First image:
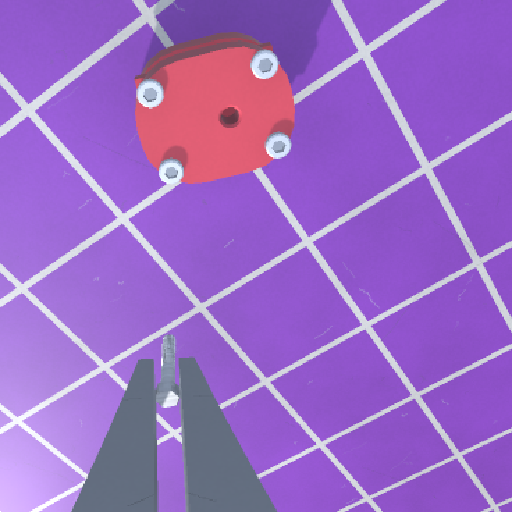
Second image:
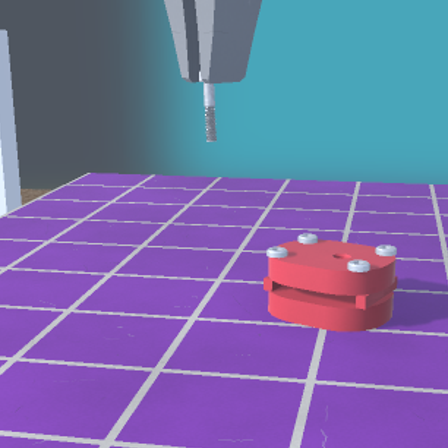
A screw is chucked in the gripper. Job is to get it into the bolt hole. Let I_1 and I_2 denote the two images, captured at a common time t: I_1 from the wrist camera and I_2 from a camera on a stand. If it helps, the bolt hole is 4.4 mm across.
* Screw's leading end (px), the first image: (169, 339)
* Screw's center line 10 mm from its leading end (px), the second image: (209, 104)
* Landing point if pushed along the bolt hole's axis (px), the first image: (165, 256)
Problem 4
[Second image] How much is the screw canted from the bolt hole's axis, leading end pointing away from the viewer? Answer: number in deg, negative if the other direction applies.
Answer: -1
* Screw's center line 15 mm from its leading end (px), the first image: (167, 385)
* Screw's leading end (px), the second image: (211, 141)
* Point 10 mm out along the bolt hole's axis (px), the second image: (343, 224)
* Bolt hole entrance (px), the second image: (341, 256)
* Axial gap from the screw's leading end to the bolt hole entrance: 37 mm
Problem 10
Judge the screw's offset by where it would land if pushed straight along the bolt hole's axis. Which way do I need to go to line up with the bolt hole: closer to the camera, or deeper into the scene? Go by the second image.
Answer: Deeper into the scene.
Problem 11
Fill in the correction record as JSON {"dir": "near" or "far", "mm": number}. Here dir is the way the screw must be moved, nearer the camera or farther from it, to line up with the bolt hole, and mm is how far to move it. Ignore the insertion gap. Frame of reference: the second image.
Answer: {"dir": "far", "mm": 17}
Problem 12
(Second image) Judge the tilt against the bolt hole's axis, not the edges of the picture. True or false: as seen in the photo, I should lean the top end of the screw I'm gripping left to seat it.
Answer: False
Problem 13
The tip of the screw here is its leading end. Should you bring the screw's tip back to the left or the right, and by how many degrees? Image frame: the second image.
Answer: The left, 3°
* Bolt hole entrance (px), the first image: (230, 116)
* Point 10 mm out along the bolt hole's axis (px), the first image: (235, 129)
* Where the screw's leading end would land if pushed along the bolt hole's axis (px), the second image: (212, 270)
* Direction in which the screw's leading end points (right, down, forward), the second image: [0.04, 0.95, 0.30]
